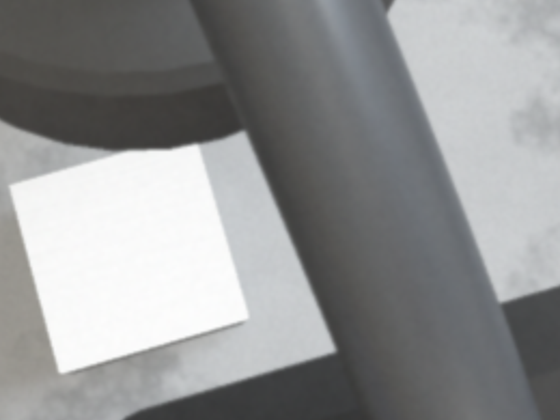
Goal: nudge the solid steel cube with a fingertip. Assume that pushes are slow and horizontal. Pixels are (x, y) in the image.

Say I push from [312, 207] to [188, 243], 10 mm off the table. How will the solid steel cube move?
It slides along with almost no turn.
